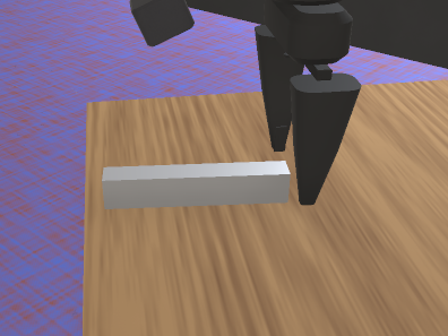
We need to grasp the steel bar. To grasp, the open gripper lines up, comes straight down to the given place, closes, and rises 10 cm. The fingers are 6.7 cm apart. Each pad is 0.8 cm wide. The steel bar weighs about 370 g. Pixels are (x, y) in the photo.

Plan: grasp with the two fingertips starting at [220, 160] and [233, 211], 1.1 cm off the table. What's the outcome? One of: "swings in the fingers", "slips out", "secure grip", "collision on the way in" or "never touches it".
secure grip
